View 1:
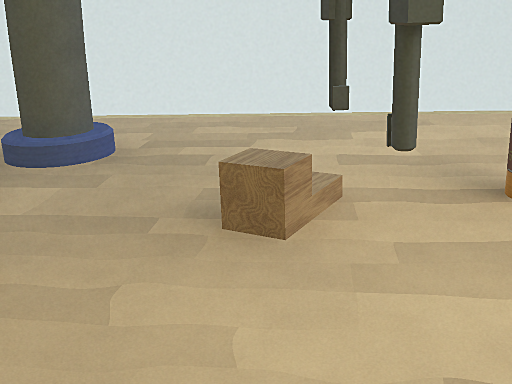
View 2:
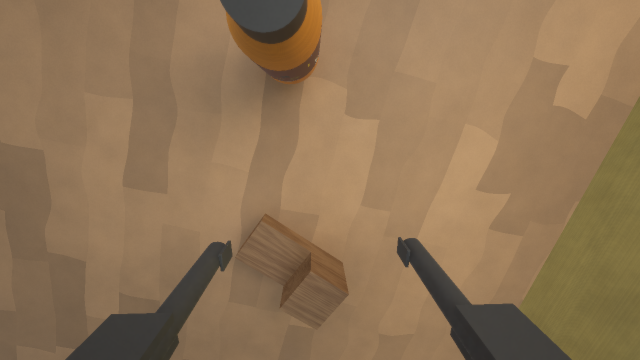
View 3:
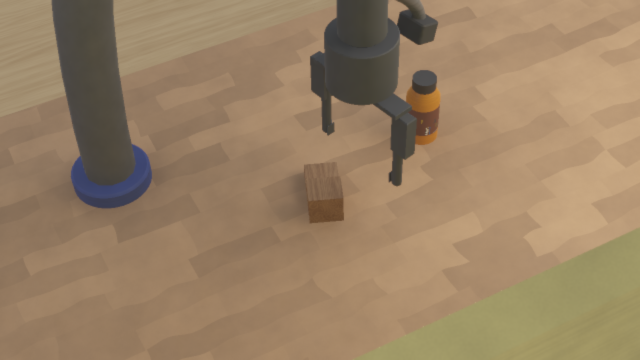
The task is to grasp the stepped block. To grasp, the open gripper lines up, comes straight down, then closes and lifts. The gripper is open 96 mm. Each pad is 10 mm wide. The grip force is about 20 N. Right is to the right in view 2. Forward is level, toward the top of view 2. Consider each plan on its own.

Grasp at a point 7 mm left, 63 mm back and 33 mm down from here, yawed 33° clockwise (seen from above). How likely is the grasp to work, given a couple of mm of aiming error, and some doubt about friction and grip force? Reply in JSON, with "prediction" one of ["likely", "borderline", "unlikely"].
{"prediction": "likely"}

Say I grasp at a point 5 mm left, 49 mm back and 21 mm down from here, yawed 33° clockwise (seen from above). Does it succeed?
Yes.

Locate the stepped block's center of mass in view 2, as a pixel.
(300, 272)

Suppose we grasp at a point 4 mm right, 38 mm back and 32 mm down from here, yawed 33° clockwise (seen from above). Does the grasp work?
Yes.

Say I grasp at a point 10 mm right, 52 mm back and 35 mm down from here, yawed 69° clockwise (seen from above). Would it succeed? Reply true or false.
true

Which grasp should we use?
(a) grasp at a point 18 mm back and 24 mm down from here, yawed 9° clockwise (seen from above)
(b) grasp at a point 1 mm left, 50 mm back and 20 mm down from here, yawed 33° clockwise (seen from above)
(b)

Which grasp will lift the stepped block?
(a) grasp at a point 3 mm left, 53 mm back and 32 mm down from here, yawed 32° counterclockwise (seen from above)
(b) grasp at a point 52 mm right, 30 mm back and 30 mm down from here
(a)
